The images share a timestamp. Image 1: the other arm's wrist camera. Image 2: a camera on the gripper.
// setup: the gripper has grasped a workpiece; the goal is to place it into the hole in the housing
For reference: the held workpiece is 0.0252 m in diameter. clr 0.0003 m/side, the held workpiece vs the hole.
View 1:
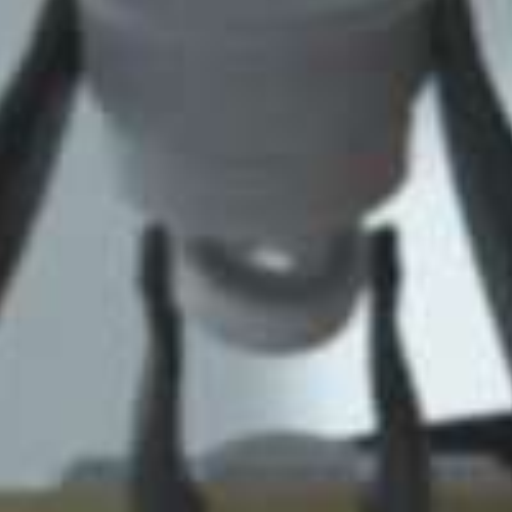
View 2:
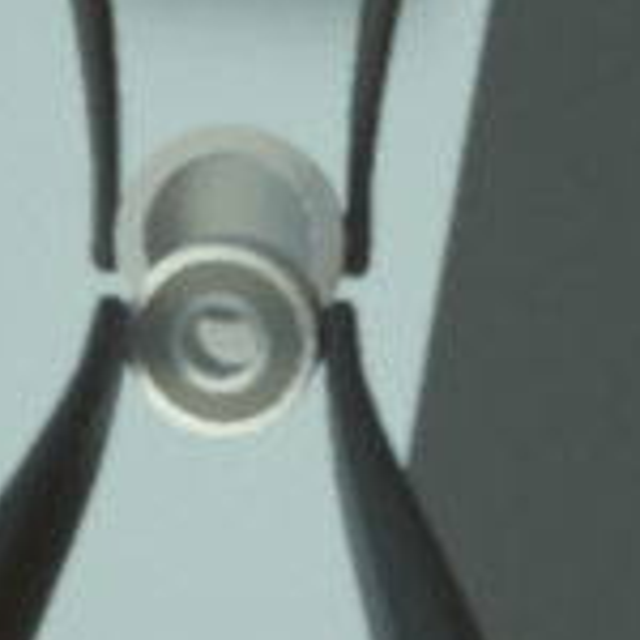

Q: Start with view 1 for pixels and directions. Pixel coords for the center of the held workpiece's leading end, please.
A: (276, 237)
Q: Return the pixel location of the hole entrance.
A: (259, 158)
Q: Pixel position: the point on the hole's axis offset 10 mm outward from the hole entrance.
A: (260, 234)
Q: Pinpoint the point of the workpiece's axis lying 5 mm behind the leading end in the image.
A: (269, 263)
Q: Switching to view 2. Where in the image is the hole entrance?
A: (228, 237)
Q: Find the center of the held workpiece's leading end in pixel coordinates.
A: (232, 328)
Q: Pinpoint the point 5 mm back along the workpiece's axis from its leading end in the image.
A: (224, 336)
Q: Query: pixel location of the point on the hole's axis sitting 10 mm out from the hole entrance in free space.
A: (226, 231)
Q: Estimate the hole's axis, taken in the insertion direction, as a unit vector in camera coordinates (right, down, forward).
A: [0.01, -0.01, 1.00]
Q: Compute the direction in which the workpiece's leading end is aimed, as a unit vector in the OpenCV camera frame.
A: [0.20, -0.23, 0.95]
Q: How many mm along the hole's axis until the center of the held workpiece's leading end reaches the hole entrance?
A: 19.1 mm
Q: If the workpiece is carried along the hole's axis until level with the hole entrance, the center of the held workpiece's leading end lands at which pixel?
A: (236, 328)
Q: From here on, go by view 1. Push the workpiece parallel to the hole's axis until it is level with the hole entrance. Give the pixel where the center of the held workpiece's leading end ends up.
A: (274, 101)
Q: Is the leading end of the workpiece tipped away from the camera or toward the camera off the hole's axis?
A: toward
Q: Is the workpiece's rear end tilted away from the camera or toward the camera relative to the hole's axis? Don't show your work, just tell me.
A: away
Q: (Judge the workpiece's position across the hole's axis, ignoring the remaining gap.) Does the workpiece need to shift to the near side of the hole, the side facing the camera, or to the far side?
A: near
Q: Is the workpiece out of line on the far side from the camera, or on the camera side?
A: On the far side from the camera, 13.5 mm.
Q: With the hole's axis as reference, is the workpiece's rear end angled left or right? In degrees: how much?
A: 10 degrees left
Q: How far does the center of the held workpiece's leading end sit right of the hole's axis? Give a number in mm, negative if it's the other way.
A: 1.8
